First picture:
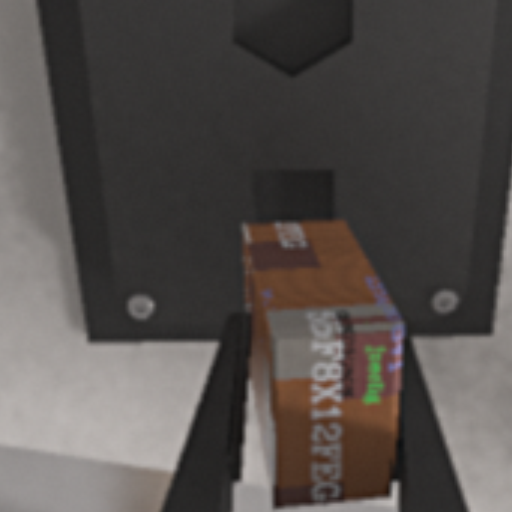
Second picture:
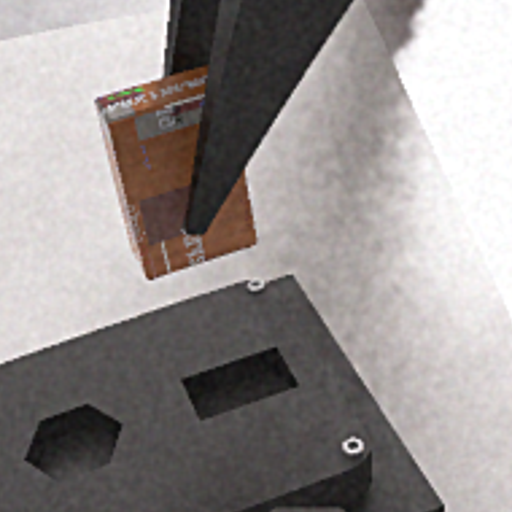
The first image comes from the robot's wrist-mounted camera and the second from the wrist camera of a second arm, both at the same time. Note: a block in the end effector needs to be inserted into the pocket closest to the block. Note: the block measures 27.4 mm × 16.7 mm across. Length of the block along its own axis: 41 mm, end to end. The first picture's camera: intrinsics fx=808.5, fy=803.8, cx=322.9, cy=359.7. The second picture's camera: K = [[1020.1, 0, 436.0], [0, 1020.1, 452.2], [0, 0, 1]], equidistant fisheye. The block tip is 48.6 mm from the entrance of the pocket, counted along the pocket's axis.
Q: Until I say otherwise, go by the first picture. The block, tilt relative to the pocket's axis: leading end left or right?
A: left

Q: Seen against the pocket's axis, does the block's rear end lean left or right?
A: right

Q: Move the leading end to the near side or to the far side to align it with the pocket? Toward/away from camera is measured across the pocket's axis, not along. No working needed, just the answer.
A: far side
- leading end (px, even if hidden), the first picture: (294, 296)
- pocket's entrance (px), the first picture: (294, 230)
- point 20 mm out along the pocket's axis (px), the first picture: (296, 263)
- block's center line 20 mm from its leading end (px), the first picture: (311, 349)
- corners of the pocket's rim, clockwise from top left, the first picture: (252, 169), (334, 168), (332, 287), (256, 288)
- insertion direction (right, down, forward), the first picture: [-0.06, -0.49, 0.87]
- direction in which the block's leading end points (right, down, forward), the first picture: [-0.16, -0.47, 0.87]
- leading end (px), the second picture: (193, 248)
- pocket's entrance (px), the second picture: (239, 382)
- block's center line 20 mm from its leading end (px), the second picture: (177, 175)
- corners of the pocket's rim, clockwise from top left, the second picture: (180, 379), (276, 346), (299, 386), (200, 421)
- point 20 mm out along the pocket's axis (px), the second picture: (229, 327)
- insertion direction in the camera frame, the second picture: [-0.01, 0.66, 0.75]
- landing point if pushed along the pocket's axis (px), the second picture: (221, 392)
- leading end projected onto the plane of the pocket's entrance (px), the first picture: (288, 207)

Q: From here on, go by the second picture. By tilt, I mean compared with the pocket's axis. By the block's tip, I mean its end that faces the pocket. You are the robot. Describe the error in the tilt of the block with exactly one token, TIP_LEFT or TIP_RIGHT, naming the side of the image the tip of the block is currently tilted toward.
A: TIP_RIGHT

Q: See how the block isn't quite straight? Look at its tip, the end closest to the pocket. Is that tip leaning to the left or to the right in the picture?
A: Right
